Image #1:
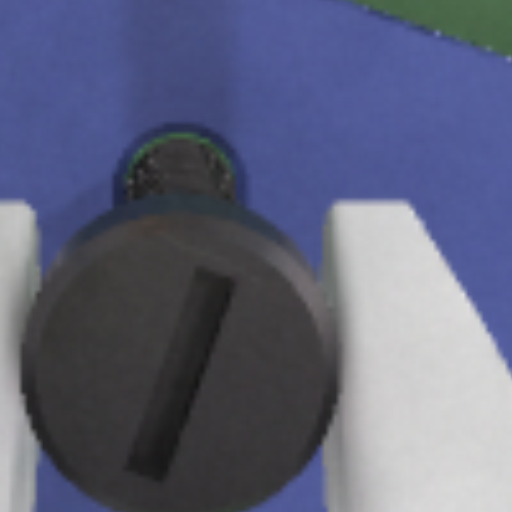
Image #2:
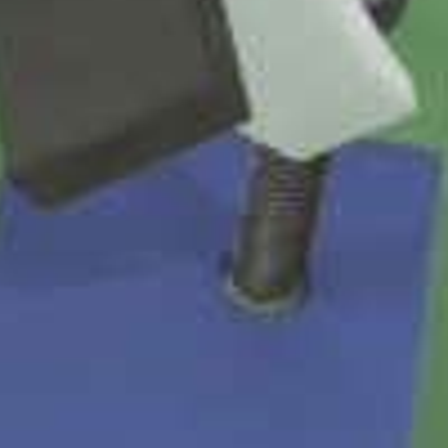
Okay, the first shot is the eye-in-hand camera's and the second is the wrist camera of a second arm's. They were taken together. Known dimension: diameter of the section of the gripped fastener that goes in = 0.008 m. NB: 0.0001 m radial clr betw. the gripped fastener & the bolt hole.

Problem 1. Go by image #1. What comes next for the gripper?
It's lined up and straight, so push it straight in.
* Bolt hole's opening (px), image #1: x=180, y=190
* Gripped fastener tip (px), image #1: x=180, y=189
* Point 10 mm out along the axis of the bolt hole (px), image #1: x=181, y=214
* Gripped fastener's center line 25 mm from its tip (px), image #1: x=180, y=253
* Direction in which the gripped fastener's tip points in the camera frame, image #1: [0.00, -0.22, 0.98]
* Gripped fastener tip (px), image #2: x=265, y=276
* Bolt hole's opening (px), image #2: x=264, y=277
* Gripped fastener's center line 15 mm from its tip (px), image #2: x=282, y=195
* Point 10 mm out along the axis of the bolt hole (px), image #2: x=275, y=224
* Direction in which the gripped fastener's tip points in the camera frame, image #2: [-0.01, 0.64, 0.77]
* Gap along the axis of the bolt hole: 0 mm
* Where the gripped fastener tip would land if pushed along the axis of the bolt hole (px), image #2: x=265, y=277
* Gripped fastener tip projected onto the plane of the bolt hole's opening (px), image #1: x=180, y=189

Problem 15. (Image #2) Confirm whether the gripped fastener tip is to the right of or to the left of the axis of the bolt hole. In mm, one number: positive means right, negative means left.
0
